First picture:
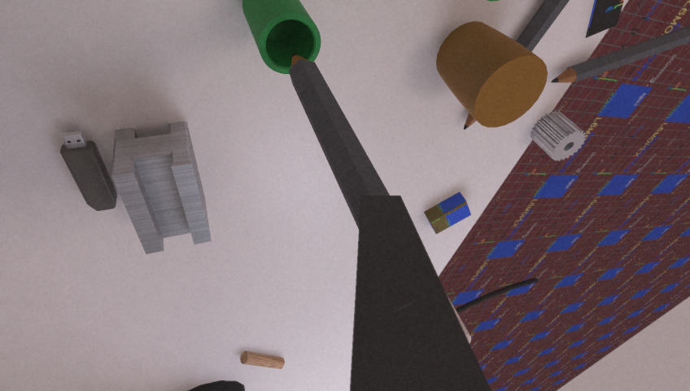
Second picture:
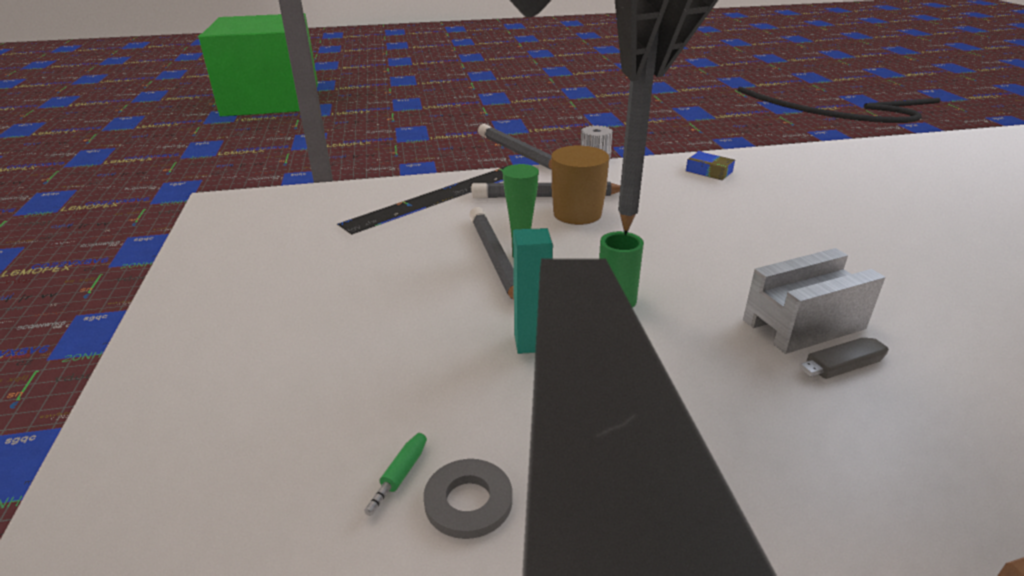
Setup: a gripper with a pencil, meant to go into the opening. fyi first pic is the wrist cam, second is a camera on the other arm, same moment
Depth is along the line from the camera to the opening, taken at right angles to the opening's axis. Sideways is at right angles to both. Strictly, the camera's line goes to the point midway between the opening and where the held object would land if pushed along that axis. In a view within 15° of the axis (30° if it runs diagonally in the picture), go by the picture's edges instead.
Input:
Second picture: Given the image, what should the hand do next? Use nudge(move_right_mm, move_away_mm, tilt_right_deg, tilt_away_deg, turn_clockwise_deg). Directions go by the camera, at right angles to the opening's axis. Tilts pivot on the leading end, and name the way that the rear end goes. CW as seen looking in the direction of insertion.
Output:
nudge(-1.5, -1.5, 0, 0, 0)
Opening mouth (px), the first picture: (290, 45)
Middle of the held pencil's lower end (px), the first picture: (294, 54)
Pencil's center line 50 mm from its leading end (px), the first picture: (337, 139)
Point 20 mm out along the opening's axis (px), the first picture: (305, 73)
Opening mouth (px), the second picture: (621, 241)
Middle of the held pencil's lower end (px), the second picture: (625, 234)
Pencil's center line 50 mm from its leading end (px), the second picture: (635, 140)
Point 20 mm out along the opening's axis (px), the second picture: (625, 205)
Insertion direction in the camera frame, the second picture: [0.01, 0.83, 0.55]
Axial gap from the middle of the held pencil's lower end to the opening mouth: 3 mm
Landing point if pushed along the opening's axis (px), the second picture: (625, 240)
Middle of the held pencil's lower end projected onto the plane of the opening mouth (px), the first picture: (291, 50)
